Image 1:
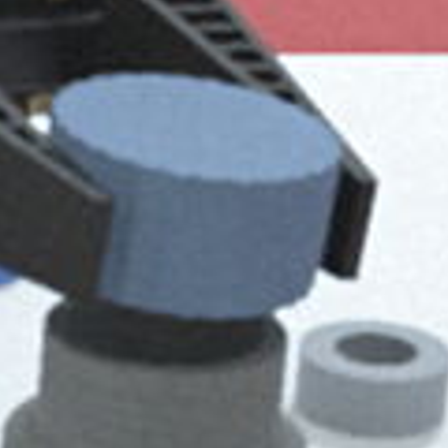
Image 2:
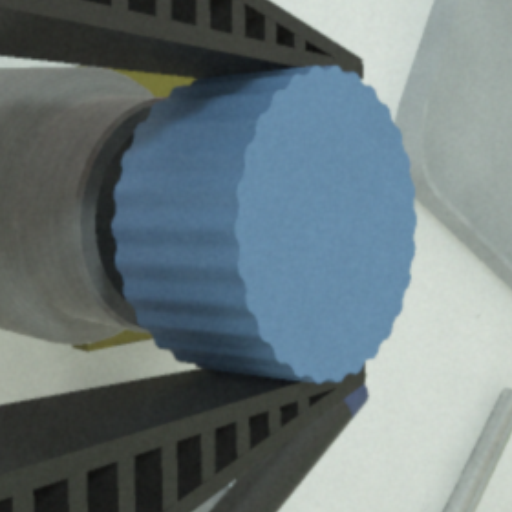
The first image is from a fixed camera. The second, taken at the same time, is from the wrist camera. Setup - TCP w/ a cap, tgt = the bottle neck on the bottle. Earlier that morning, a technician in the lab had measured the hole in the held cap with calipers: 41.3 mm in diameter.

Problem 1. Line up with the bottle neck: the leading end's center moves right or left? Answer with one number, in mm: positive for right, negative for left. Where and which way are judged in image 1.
0
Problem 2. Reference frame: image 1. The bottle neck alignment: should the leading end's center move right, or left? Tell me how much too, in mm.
0 mm
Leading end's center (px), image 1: (171, 260)
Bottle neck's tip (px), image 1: (165, 325)
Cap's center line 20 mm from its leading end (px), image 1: (193, 145)
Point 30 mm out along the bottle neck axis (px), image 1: (182, 153)
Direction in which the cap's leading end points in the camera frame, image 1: [-0.10, 0.87, 0.49]
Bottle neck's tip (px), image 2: (171, 216)
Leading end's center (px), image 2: (220, 223)
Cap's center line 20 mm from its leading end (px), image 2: (320, 224)
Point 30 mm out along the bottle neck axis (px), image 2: (309, 233)
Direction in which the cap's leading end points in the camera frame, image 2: [-0.80, -0.01, 0.60]
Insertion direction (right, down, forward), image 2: [-0.78, -0.09, 0.62]
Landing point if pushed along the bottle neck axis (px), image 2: (170, 217)
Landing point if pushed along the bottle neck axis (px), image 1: (164, 325)
